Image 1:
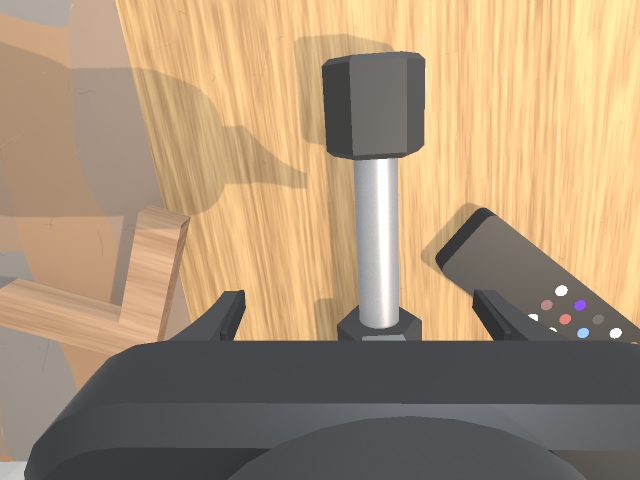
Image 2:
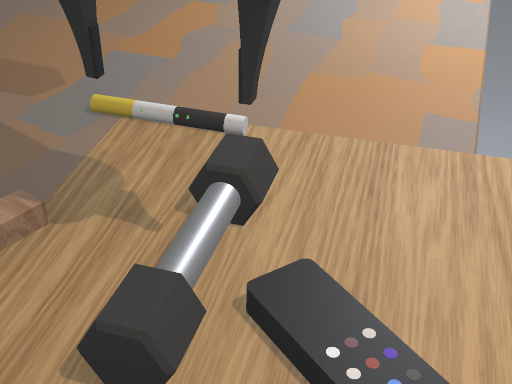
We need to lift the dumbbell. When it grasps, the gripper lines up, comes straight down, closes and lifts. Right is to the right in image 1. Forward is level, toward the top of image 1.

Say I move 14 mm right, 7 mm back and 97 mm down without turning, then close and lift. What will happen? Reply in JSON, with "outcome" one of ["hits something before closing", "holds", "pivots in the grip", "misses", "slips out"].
{"outcome": "holds"}

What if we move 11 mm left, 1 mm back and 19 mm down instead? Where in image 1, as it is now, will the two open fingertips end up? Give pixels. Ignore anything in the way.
(228, 279) and (431, 279)

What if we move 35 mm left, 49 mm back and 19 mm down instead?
(182, 377) and (368, 378)

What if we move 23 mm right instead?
(306, 299) and (535, 299)

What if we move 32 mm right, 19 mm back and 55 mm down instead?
(331, 285) and (499, 284)

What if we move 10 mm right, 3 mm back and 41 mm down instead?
(284, 264) and (466, 263)

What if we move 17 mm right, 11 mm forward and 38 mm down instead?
(298, 237) and (488, 236)

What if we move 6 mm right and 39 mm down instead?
(274, 260) and (458, 259)
